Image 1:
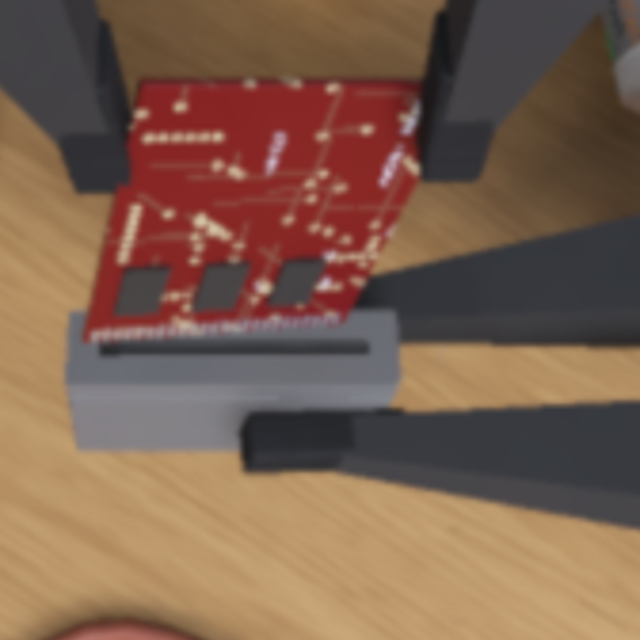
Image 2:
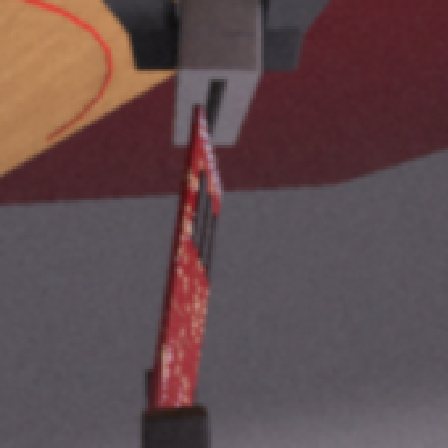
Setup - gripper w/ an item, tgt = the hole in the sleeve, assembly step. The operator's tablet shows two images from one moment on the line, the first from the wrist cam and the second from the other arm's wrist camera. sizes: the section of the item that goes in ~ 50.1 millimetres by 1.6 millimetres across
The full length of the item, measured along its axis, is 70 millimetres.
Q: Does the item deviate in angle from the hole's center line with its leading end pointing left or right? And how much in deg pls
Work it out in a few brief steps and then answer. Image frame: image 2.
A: Leading end at (209, 151)
50 mm back along its center line: (176, 383)
If it were straight, that would be at (207, 387)
The difference has a component of 30.3 px left
At about 4.92 px/mm, that's 30.3 / 4.92 = 6.2 mm
Its back end leans asin(6.2 / 50) = 7° that way, so its leading end points right
Final answer: 7° right

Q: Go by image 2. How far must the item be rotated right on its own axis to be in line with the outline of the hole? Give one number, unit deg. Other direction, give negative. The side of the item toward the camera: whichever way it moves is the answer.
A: +9

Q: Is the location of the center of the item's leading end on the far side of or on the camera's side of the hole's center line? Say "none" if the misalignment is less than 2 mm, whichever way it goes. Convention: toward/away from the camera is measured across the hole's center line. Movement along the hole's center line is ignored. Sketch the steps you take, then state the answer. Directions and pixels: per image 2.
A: Image 2: leading end at (209, 151), hole at (210, 113)
Image 1: leading end at (216, 329), hole at (235, 346)
Let g be the gap along the axis, d the offset away from image 2's camera, and s the offset to the right in image 2
s ≈ -0.3 mm
In image 2 it looks 8.5 mm out along the axis: 0.97 g + 0.26 d = 8.5
In image 1 it looks -3.9 mm across the axis (right is positive): -0.98 d + 0.2 s = -3.9
Solving: g = 7.7 mm, d = 3.9 mm
Final answer: far side

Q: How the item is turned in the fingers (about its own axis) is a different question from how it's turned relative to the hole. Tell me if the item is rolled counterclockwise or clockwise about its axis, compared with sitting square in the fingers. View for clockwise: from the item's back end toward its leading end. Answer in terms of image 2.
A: counterclockwise

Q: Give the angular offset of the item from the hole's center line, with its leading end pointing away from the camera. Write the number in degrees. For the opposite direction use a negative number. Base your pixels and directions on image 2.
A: +10
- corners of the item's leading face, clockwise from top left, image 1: (84, 335), (338, 317), (340, 325), (85, 342)
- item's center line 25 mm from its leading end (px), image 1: (245, 254)
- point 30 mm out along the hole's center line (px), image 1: (244, 278)
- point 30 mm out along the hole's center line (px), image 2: (209, 249)
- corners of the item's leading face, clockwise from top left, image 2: (193, 104), (201, 104), (221, 189), (215, 188)
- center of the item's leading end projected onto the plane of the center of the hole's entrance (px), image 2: (209, 117)
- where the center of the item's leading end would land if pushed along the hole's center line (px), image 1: (214, 346)

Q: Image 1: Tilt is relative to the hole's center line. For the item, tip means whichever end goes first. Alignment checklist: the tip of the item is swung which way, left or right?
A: left

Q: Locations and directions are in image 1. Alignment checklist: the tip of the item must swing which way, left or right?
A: right
